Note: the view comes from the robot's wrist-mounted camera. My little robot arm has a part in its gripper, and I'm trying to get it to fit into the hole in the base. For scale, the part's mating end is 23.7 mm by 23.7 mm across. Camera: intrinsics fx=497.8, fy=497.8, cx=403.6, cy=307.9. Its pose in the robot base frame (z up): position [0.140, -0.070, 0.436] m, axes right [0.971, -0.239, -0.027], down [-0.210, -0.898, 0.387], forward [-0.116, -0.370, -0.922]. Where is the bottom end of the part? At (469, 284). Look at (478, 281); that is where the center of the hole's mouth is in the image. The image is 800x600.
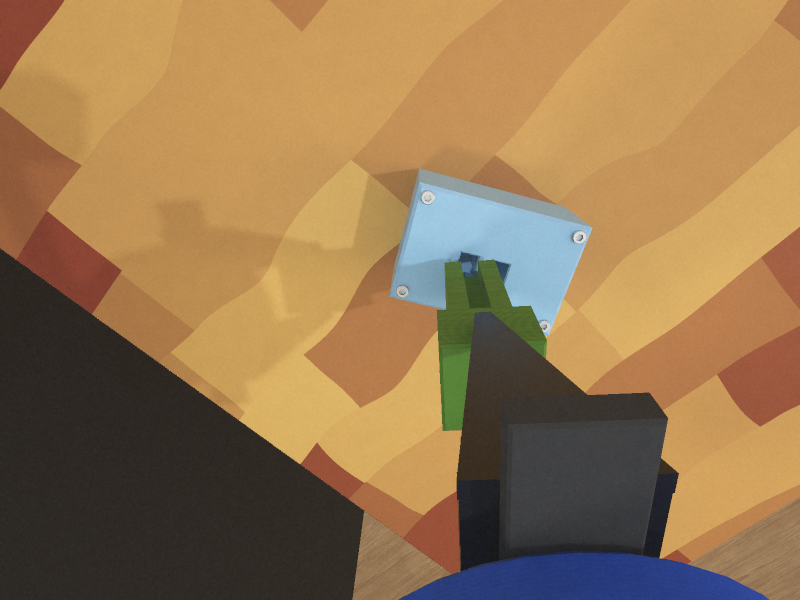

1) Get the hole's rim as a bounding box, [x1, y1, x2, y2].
[447, 254, 509, 308]
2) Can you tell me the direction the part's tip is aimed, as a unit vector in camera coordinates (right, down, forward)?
[0.04, -0.42, 0.91]
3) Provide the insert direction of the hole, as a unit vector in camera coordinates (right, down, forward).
[0.03, -0.39, 0.92]
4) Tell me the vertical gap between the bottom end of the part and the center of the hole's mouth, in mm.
7
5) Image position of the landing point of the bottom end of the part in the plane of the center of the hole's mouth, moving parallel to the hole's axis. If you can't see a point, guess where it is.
(468, 279)
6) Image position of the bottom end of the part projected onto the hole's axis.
(479, 286)
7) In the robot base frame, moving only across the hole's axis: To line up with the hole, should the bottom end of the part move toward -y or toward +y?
-y
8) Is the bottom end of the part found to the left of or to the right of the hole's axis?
Left
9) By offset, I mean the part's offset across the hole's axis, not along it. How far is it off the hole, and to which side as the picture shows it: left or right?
4 mm to the left
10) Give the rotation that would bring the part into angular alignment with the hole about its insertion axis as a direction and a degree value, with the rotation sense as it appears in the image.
clockwise 18 deg
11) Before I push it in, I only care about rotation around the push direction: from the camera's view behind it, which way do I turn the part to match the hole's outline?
Clockwise
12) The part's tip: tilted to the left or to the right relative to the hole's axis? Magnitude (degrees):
1 degree right
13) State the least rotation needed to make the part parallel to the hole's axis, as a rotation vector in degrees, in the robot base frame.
[-2, 1, 0]
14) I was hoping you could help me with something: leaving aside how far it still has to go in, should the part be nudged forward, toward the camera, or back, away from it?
back
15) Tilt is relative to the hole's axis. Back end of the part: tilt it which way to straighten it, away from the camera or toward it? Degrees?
Toward the camera, 2°
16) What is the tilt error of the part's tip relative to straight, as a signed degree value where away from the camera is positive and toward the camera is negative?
-2°
